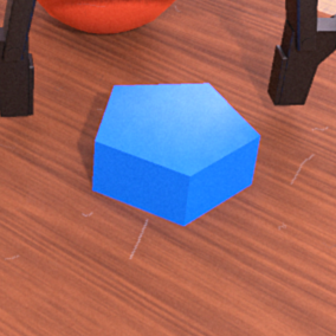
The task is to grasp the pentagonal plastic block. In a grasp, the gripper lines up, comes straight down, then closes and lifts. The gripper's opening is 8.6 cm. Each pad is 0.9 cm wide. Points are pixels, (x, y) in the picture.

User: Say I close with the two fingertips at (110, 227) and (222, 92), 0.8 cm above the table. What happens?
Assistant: It's held firmly, and lifts cleanly.
